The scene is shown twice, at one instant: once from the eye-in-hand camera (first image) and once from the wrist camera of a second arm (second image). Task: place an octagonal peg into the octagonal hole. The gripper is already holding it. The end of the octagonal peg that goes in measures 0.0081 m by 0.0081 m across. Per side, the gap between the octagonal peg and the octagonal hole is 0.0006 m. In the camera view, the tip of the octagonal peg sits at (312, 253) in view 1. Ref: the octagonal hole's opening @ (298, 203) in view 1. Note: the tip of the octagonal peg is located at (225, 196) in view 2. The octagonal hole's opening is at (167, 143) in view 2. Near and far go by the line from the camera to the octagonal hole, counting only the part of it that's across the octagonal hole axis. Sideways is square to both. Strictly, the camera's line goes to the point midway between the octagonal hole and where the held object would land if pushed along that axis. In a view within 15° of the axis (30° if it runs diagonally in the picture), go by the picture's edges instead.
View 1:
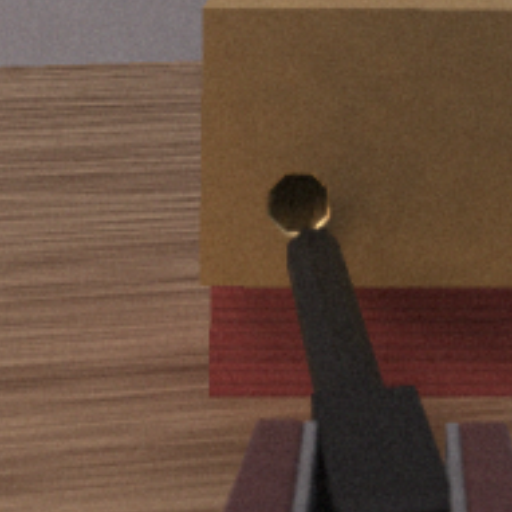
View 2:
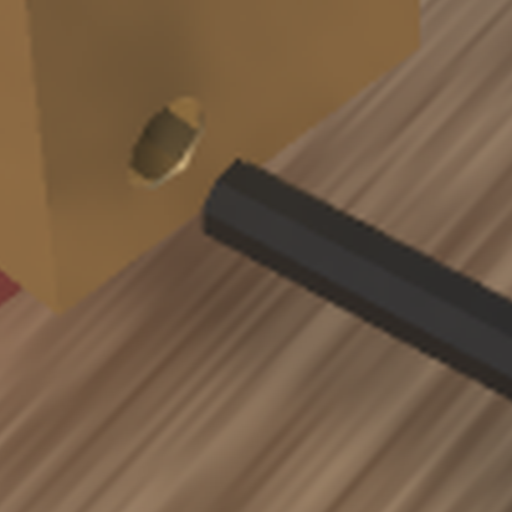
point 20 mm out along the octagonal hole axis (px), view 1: (288, 251)
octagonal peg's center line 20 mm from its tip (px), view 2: (393, 287)
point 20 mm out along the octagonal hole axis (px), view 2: (312, 249)
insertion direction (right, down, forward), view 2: [-0.67, -0.50, 0.55]
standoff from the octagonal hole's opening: 5.2 mm
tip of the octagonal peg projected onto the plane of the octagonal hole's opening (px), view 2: (188, 170)
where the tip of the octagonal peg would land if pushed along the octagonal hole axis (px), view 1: (314, 240)
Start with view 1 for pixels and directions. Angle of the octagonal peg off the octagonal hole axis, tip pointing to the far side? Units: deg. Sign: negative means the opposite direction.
-0.3
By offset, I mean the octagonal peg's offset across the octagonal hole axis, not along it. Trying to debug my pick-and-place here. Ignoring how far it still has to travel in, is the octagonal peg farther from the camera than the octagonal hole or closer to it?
Farther
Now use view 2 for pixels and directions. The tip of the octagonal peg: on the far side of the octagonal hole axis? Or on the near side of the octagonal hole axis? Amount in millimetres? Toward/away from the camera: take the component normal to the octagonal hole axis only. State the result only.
6.4 mm to the far side
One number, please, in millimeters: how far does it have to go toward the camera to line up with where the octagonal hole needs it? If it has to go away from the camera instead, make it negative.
+6.4 mm
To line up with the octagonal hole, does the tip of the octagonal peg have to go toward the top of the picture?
yes
